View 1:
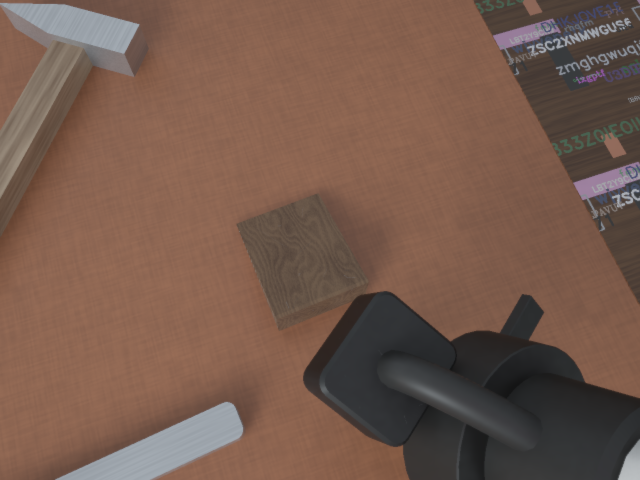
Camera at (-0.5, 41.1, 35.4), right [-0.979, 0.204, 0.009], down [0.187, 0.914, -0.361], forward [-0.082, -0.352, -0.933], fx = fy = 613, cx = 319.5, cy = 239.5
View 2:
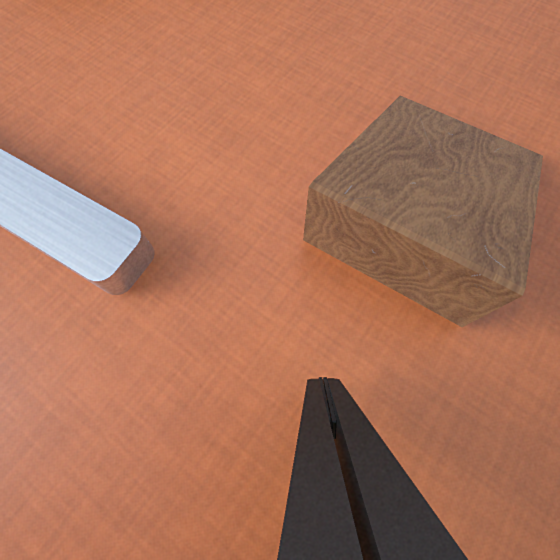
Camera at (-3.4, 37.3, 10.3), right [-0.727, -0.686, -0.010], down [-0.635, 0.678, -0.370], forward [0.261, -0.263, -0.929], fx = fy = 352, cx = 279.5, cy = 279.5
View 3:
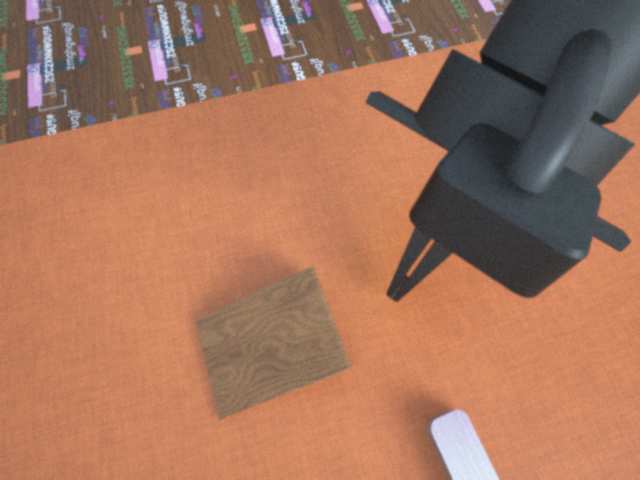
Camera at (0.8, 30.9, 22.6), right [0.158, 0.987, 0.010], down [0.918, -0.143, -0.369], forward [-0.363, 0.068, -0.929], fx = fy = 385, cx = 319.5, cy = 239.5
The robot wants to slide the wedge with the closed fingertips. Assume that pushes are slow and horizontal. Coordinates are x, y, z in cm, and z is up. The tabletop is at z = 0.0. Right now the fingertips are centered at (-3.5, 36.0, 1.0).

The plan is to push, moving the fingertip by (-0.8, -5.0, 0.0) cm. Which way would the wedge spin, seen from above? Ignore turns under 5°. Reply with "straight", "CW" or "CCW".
CCW
